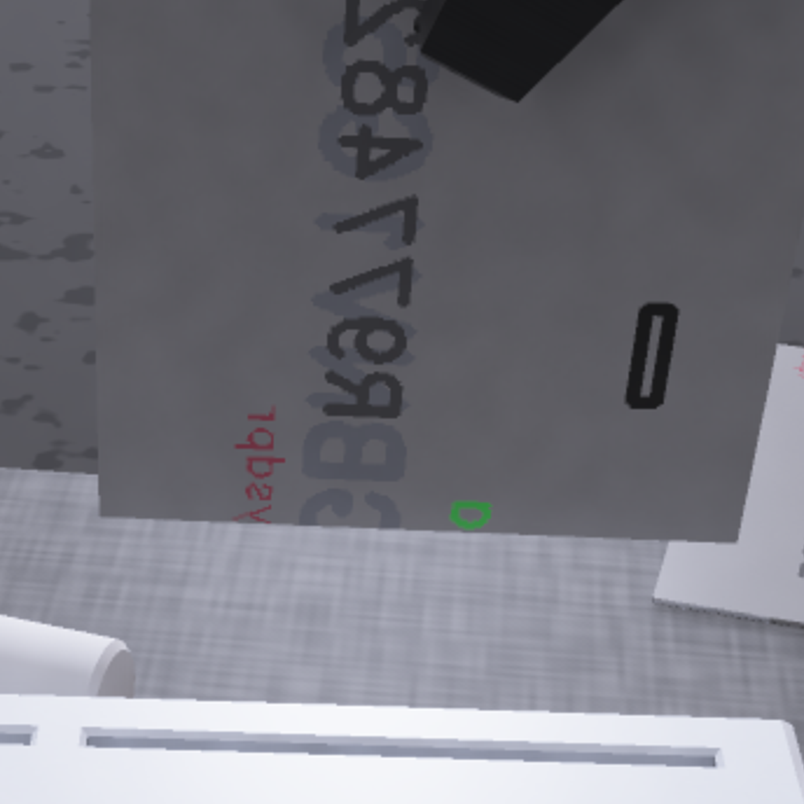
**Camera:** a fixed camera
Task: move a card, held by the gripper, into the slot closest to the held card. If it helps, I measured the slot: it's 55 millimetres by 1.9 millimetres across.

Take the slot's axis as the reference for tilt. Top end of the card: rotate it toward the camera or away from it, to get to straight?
Away

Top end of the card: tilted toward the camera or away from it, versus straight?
Toward

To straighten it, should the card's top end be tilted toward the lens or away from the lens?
Away from the lens, 7.1 degrees.

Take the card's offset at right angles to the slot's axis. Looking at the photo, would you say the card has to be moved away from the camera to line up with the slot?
No

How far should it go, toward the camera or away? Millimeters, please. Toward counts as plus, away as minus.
+5.6 mm

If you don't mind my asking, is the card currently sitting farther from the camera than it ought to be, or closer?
farther
